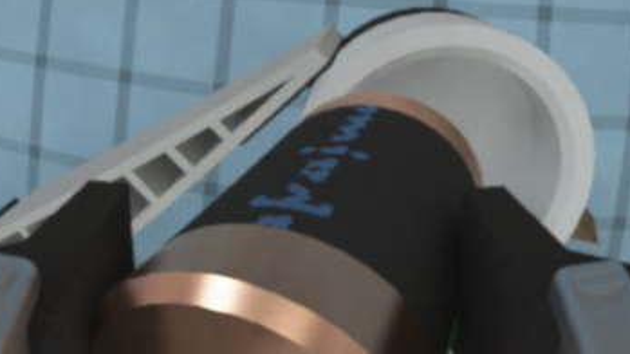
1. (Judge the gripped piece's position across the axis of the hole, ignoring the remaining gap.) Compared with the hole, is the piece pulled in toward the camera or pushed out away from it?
Pulled in

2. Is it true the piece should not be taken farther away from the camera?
No

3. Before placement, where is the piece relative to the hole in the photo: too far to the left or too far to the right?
It's too far to the left.

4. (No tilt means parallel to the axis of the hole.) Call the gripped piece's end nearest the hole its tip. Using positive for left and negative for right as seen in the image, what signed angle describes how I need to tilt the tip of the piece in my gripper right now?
17°

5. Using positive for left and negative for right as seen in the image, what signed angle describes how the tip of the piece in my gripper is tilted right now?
-17°
